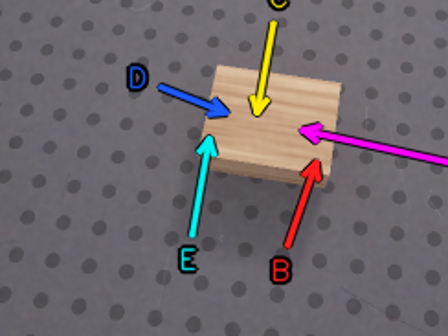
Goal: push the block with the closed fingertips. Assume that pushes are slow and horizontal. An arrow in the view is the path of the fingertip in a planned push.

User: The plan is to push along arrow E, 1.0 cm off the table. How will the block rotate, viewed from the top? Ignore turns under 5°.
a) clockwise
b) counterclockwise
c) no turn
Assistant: a
